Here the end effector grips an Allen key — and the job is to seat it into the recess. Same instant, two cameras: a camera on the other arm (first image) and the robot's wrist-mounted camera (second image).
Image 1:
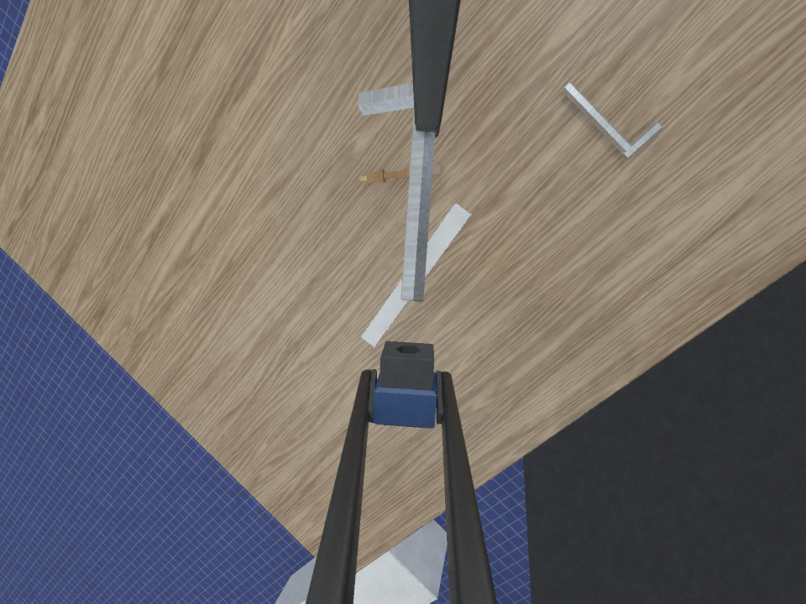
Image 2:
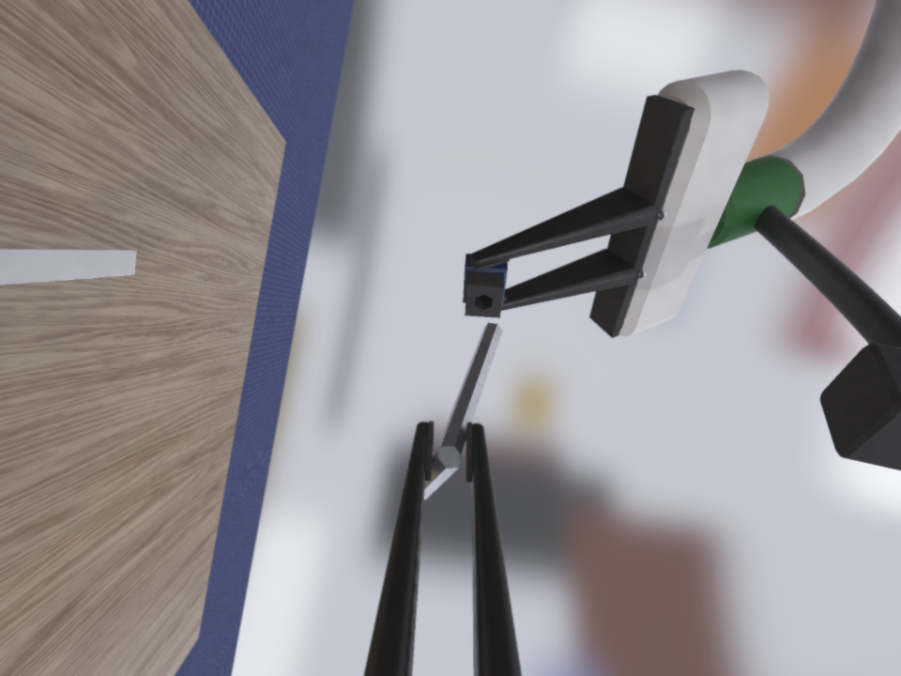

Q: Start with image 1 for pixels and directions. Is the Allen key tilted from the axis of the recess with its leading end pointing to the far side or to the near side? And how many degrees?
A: Near side, 13 deg
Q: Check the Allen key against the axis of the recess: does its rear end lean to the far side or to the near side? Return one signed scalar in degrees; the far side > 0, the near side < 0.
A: +13
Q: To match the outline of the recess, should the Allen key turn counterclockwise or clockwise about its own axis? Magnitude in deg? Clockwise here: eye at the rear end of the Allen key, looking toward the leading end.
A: Counterclockwise, 23 deg
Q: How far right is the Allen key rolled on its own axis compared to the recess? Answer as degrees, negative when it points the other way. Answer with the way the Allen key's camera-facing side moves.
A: -23
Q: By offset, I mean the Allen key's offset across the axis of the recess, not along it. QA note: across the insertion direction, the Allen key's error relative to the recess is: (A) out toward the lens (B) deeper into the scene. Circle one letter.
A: A
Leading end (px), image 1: (411, 301)
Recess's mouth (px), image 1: (408, 349)
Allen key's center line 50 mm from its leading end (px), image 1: (422, 141)
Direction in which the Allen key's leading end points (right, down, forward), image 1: [-0.07, 1.00, 0.02]
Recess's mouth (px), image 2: (483, 302)
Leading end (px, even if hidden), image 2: (493, 329)
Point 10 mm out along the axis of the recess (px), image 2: (483, 316)
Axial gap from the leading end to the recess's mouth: 17.8 mm
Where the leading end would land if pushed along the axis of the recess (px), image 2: (493, 302)
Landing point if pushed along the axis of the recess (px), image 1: (408, 354)
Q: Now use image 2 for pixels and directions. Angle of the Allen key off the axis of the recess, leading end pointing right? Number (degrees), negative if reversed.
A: +12
